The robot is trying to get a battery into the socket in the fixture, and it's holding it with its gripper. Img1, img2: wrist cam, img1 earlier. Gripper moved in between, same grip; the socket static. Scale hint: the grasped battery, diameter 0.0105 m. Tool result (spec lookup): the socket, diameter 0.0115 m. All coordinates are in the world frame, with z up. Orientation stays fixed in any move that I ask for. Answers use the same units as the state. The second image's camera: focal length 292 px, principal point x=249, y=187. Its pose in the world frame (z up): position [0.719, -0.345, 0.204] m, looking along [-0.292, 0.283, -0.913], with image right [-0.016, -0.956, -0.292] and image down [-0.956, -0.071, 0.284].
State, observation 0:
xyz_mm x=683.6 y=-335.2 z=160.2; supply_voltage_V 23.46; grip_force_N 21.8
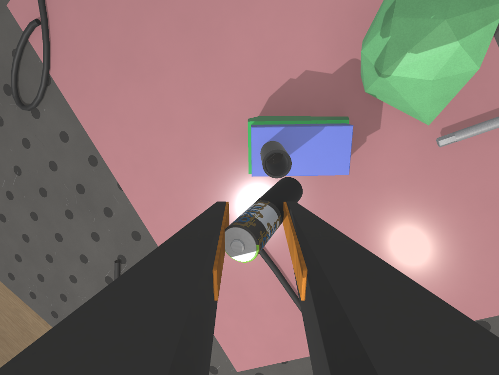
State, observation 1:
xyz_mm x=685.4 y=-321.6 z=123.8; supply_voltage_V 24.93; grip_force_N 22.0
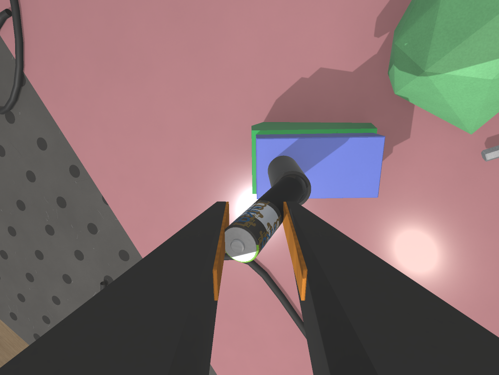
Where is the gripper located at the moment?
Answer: x=685.4 y=-321.6 z=123.8

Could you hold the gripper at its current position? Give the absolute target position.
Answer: x=685.4 y=-321.6 z=123.8

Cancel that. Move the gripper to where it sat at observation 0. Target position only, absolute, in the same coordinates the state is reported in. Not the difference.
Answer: x=683.6 y=-335.2 z=160.2
